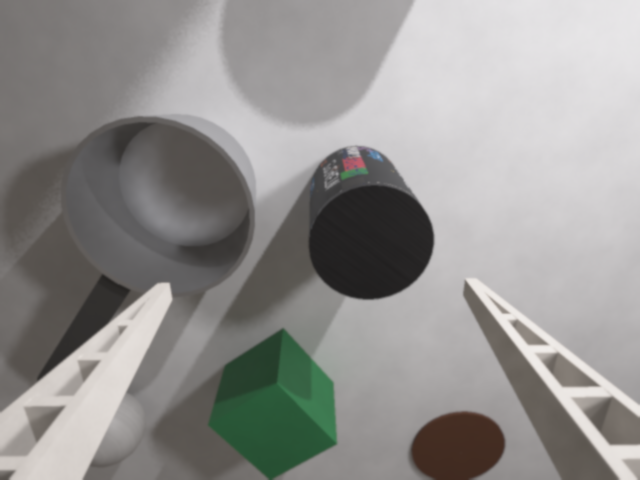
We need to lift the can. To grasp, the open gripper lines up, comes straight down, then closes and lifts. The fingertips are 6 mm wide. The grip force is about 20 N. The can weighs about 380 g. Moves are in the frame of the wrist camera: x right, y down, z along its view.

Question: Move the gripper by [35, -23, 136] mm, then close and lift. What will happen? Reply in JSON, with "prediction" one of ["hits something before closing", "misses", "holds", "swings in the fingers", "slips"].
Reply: {"prediction": "holds"}

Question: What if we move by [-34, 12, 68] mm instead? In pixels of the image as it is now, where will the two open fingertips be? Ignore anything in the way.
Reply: [148, 299] and [347, 296]

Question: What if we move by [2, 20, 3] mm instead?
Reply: [179, 349] and [467, 345]

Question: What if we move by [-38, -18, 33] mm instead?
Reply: [105, 238] and [344, 235]

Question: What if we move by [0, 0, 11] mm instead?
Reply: [180, 287] and [452, 283]

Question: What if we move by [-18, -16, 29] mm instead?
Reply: [150, 242] and [395, 239]

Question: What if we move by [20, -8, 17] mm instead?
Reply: [239, 264] and [501, 260]

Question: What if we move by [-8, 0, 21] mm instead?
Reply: [167, 284] and [423, 280]

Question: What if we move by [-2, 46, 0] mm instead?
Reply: [165, 431] and [458, 426]
